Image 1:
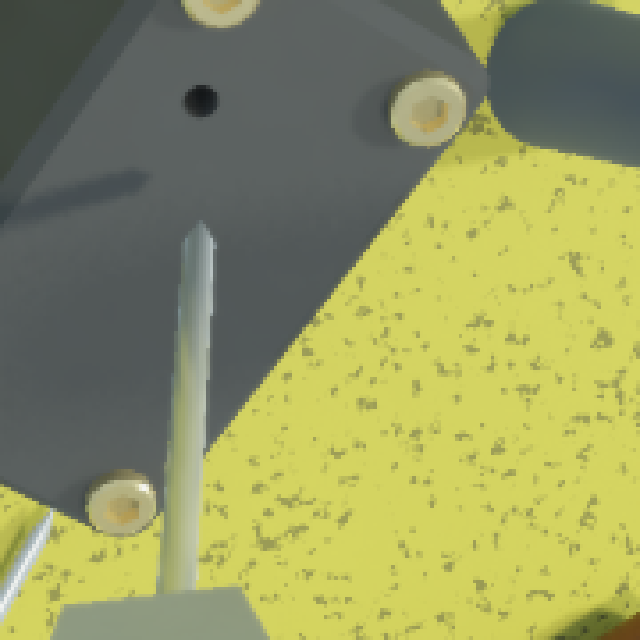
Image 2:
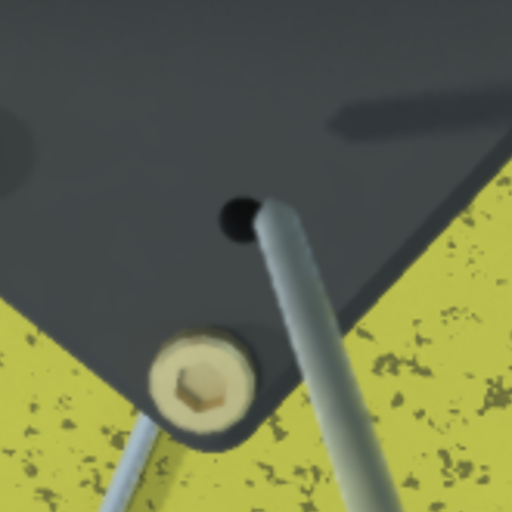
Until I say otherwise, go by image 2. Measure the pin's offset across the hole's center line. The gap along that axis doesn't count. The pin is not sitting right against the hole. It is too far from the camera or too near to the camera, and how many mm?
Too near to the camera, by 5.9 mm.
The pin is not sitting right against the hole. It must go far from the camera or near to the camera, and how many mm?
Far from the camera, by 5.9 mm.
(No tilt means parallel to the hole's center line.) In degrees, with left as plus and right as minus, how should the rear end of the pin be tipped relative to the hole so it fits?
+11°
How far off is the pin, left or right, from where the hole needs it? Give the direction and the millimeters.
1.3 mm right
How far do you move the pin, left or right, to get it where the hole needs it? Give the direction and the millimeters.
1.3 mm left
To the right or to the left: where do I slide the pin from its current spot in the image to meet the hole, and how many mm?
To the left, 1.3 mm
